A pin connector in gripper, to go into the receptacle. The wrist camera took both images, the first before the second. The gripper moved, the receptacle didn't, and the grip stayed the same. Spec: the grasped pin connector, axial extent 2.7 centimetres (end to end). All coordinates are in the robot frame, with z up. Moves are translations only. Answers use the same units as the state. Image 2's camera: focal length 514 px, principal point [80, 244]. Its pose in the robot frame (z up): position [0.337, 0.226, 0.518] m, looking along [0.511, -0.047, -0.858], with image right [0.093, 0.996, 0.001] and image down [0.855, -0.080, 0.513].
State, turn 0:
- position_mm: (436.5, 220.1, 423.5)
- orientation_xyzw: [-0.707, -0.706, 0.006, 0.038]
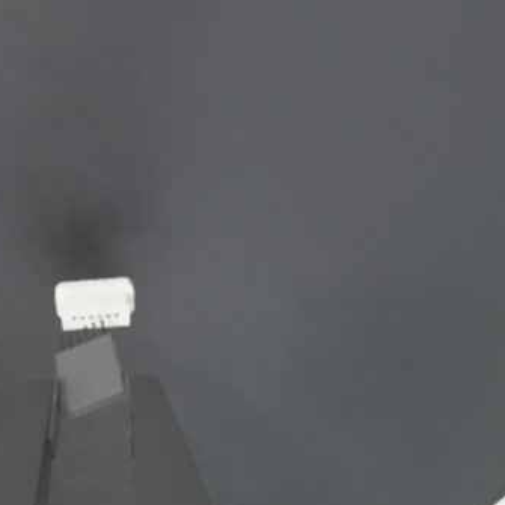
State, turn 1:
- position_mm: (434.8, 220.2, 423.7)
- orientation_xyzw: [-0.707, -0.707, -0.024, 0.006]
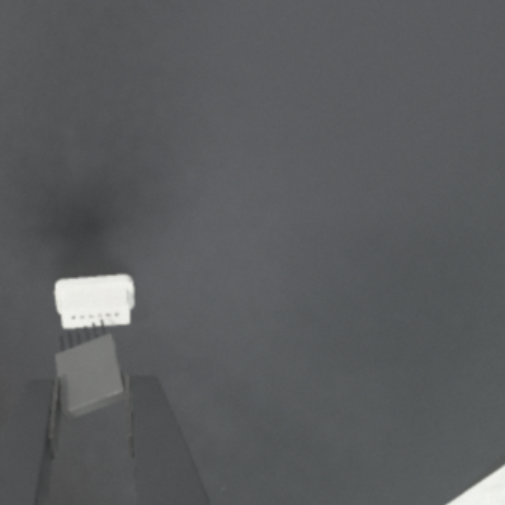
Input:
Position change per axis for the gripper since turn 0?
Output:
(-1.7, 0.1, 0.2)

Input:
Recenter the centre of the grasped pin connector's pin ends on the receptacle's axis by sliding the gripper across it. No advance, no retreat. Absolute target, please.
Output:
(434.5, 224.5, 423.7)

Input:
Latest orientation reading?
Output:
[-0.707, -0.707, -0.024, 0.006]
